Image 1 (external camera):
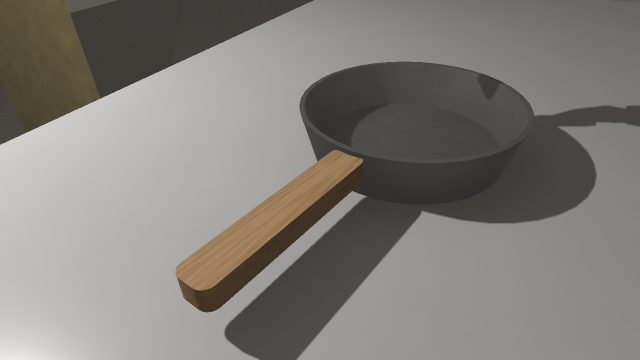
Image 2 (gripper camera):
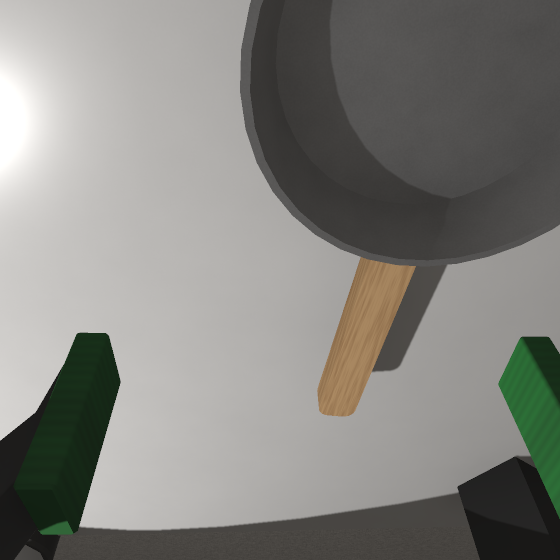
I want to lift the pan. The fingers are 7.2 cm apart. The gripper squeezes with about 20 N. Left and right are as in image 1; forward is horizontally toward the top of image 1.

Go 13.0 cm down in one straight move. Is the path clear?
Yes
